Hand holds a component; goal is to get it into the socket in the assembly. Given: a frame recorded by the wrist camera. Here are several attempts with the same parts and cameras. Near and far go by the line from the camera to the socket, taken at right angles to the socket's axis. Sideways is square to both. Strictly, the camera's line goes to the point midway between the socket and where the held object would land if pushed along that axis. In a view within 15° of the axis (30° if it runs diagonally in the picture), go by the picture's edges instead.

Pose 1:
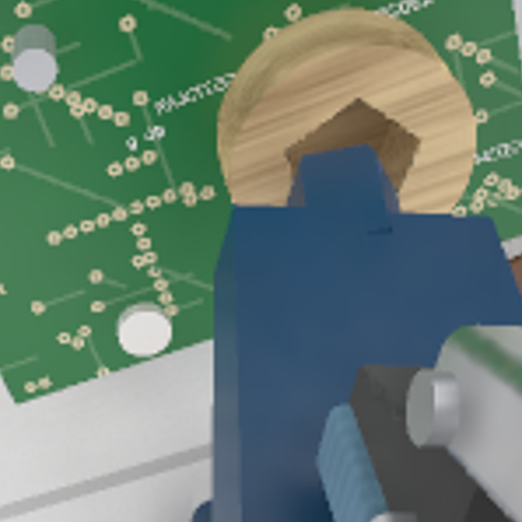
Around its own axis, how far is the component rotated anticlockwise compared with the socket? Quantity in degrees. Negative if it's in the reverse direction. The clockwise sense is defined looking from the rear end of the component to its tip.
-26
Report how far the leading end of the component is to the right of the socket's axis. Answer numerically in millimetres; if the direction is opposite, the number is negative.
-2.0
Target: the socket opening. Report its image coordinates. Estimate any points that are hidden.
(351,166)

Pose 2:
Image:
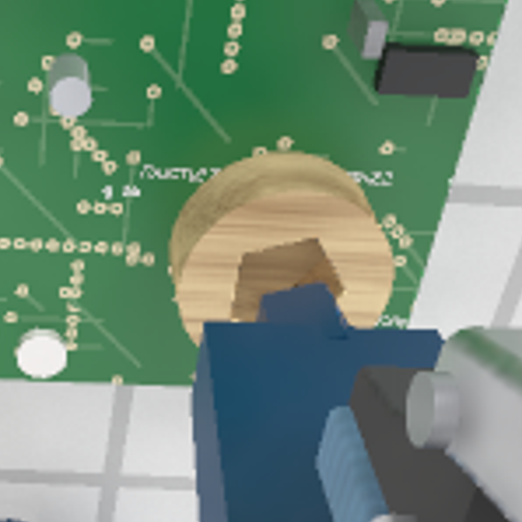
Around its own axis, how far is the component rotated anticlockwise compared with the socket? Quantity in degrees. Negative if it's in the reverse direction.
0
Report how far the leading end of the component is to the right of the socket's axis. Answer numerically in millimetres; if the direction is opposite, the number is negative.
0.0
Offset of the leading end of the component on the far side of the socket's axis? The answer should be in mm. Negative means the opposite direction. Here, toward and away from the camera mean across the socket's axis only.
0.0
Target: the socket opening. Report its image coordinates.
(285,288)

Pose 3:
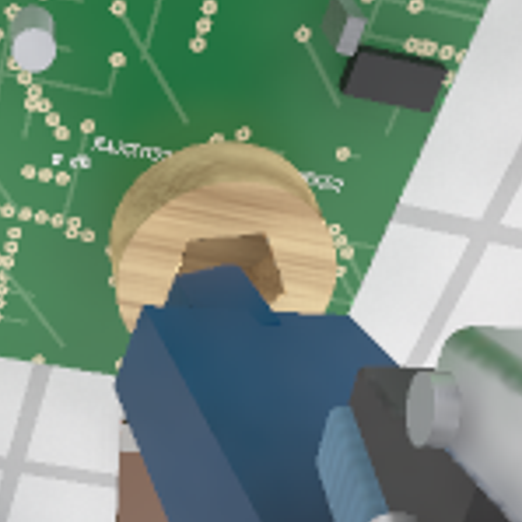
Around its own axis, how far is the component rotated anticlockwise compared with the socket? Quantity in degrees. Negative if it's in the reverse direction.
-2
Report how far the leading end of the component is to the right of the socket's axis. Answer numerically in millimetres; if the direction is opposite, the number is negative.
-3.6
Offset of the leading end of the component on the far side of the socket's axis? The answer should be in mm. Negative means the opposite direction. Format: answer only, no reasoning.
-2.1
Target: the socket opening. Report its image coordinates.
(226,282)

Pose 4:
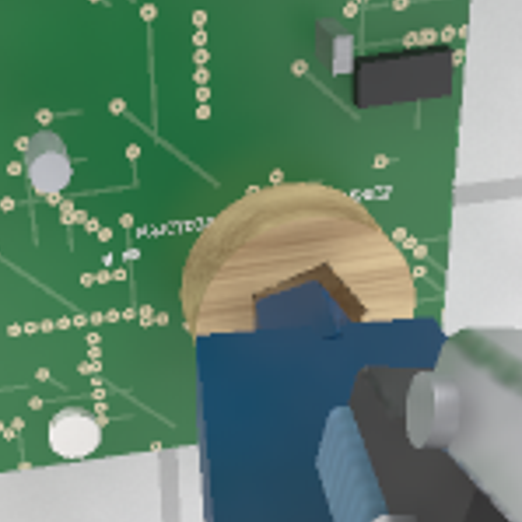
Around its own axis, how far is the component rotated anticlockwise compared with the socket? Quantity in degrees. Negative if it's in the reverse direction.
-2
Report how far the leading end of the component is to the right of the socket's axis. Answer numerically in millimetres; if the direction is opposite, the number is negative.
-0.9
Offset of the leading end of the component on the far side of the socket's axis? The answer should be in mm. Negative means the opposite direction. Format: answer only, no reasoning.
-1.3
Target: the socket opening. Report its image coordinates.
(305,320)

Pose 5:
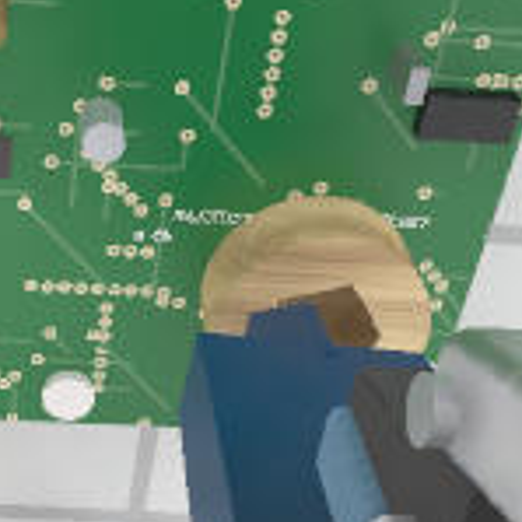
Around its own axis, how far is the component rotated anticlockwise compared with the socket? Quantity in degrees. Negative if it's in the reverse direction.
-4
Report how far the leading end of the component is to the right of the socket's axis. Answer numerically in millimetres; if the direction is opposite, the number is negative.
-4.5
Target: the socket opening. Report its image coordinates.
(320,335)

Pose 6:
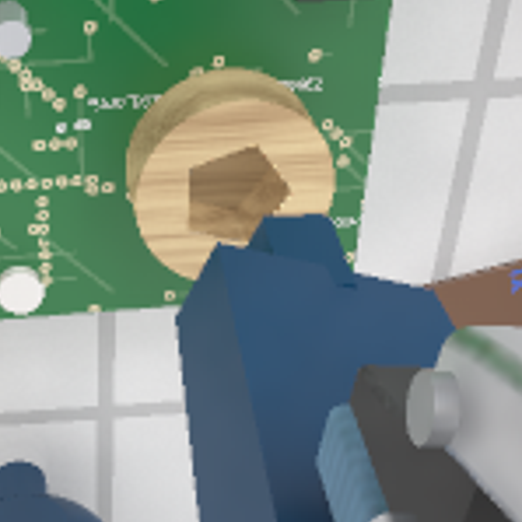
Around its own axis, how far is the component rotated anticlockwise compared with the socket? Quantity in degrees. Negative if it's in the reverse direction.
-20
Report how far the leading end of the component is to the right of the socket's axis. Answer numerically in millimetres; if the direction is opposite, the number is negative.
3.0
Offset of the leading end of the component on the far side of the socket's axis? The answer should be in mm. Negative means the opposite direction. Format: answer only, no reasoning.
-5.4
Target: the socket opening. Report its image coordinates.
(235,196)

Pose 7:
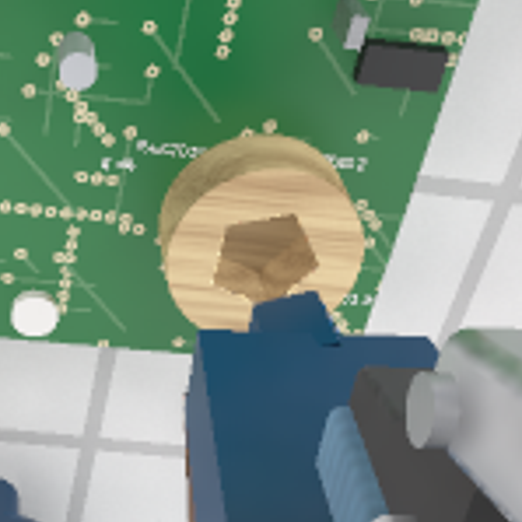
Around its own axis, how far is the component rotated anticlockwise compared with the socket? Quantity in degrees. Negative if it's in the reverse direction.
3
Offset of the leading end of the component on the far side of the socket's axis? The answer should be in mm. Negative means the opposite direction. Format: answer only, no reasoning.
-2.6
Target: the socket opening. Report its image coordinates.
(264,260)

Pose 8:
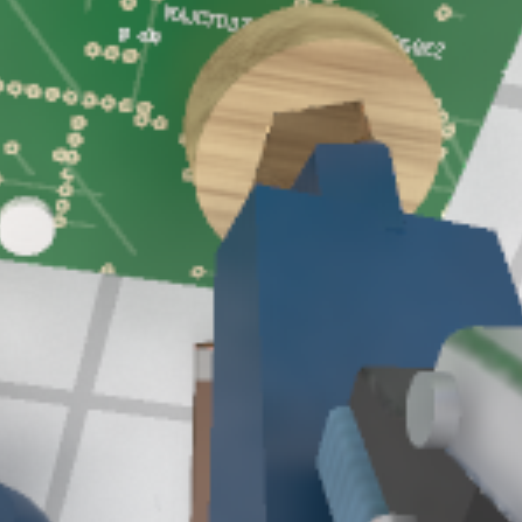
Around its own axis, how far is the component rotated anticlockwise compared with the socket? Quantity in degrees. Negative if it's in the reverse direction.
-4
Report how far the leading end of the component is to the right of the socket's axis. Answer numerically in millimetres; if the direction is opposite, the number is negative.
1.8
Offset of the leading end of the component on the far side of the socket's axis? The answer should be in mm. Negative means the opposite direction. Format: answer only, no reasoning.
1.6
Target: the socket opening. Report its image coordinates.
(317,161)
